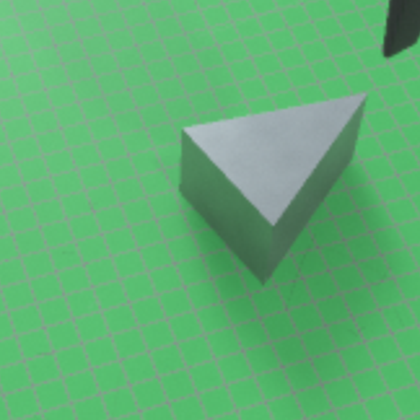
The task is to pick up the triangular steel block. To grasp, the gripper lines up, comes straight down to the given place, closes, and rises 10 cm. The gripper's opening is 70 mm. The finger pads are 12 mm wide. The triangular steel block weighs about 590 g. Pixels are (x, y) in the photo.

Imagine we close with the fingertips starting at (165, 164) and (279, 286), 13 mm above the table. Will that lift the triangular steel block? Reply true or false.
true
